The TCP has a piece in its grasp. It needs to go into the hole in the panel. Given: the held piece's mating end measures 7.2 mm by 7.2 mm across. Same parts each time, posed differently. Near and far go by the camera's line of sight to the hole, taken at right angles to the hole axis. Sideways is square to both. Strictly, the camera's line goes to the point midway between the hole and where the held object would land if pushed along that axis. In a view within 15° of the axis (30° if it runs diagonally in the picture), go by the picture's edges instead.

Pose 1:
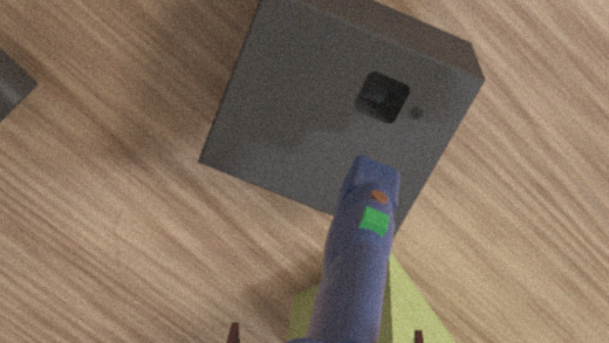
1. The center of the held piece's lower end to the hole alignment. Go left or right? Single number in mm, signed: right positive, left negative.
+2.1
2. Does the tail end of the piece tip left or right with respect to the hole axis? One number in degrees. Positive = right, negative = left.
-5.2
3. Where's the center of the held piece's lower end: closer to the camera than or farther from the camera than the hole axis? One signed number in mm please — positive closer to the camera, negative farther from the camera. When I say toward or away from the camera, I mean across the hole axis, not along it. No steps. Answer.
-3.6
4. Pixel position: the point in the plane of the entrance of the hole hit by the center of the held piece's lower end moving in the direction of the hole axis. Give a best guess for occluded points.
[370, 117]
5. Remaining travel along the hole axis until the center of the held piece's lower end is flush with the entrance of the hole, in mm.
22.5 mm

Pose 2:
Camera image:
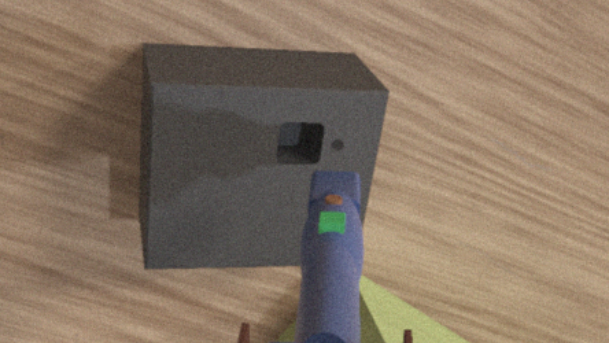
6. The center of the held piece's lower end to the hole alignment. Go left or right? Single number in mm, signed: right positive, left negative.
-1.4
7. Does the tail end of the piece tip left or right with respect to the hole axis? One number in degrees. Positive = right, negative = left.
-13.6
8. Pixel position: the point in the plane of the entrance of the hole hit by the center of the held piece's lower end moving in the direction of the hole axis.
[308, 141]
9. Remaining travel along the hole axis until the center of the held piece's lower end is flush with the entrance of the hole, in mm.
17.1 mm

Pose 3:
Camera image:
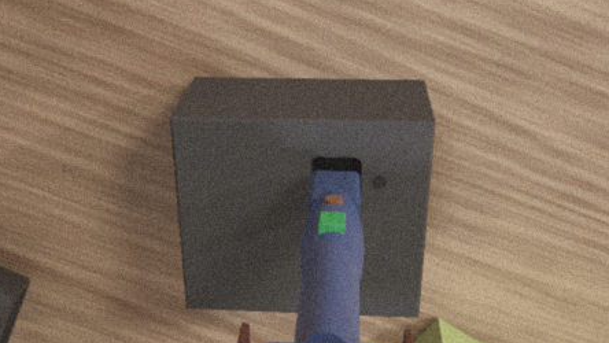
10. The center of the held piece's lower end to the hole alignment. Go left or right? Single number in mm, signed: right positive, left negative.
0.0
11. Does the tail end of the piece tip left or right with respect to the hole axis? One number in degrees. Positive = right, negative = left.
0.0
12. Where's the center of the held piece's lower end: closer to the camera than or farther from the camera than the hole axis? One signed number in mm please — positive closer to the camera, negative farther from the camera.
0.0
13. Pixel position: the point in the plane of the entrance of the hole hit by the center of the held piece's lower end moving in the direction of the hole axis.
[335, 180]
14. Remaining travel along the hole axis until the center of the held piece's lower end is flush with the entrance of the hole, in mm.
2.9 mm

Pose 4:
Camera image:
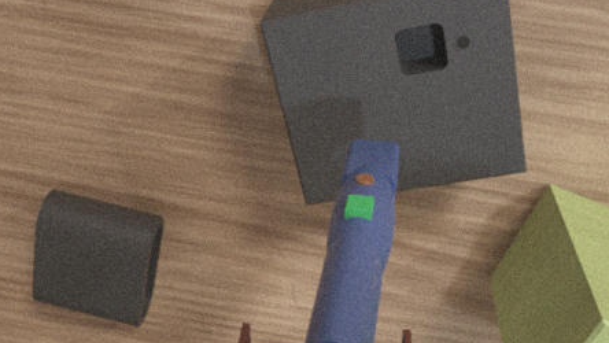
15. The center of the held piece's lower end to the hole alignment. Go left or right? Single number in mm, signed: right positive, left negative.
+7.4
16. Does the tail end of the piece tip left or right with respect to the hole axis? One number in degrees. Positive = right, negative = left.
-4.0
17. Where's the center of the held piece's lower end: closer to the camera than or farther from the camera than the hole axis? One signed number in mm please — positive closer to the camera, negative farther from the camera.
-9.2
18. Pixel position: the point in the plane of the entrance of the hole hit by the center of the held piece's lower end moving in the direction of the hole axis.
[378, 103]
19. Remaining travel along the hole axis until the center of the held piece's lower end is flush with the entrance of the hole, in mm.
22.2 mm

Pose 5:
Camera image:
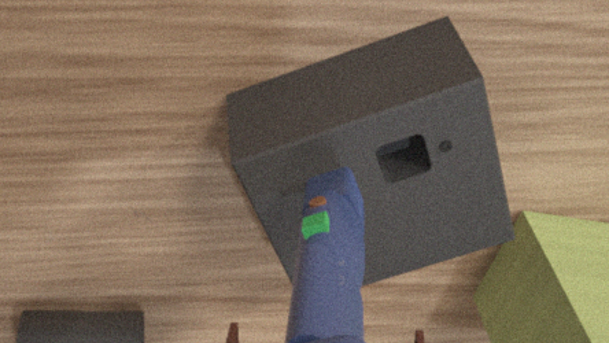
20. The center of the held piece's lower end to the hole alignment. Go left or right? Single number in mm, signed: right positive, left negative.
+11.4
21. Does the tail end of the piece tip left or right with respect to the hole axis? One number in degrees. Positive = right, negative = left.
-5.7
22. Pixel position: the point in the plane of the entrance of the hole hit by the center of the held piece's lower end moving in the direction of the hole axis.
[330, 166]
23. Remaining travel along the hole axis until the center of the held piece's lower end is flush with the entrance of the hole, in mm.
5.6 mm

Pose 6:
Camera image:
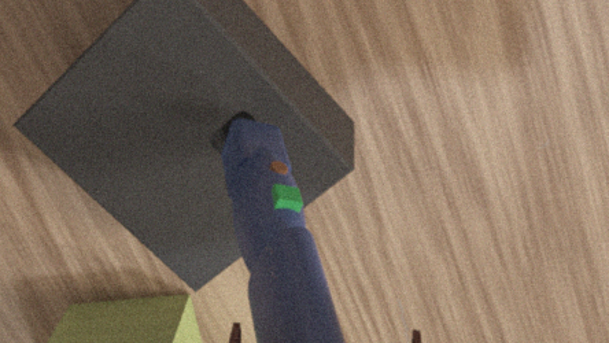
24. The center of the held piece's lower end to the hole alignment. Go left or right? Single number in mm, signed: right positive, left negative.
-0.6
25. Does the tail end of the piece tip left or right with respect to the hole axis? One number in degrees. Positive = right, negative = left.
+17.4
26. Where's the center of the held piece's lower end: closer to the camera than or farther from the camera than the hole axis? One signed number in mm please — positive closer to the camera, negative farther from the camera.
+3.1
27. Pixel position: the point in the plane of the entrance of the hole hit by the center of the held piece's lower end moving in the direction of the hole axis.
[252, 125]
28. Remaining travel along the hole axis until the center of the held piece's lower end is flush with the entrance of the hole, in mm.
4.6 mm
